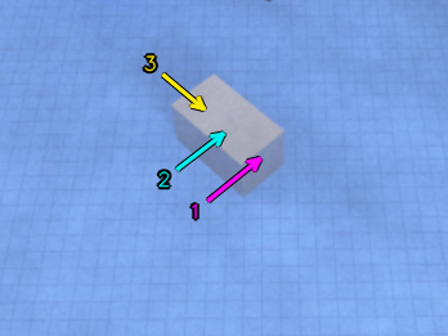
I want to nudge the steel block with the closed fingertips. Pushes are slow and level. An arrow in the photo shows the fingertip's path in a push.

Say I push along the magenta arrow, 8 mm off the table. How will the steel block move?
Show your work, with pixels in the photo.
The push goes from [208, 199] to [259, 159].
In the photo, it goes mostly right.
The center of mass is at [228, 135]. Projected to the push's height, it's at [229, 145].
The push's line passes below the center of mass.
Pushing right, below the center of mass, turns it counterclockwise.
Answer: It slides, and turns counterclockwise by about 55° (seen from above).
